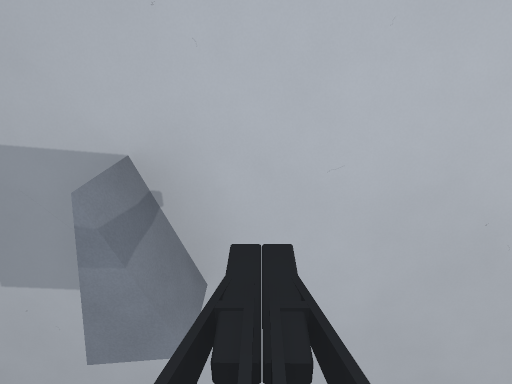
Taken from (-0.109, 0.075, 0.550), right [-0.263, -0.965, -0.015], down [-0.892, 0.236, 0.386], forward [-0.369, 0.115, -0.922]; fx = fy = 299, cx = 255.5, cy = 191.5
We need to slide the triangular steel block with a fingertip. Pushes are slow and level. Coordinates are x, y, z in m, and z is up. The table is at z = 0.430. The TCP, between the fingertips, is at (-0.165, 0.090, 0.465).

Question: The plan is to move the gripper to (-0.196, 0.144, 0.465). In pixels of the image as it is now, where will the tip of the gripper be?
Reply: (148, 346)

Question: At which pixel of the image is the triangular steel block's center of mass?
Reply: (140, 277)

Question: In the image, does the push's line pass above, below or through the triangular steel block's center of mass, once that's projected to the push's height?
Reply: Below it

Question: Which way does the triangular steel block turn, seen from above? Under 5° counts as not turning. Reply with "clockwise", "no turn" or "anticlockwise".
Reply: clockwise

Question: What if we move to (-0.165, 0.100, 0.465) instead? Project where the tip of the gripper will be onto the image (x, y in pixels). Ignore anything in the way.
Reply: (231, 259)

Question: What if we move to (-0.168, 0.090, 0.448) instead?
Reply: (263, 234)

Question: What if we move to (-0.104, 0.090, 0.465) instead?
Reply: (201, 60)

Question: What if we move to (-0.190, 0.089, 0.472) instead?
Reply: (283, 324)

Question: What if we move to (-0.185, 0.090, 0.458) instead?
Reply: (275, 286)

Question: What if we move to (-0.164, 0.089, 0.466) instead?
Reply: (262, 251)

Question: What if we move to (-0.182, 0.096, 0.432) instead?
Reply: (256, 244)
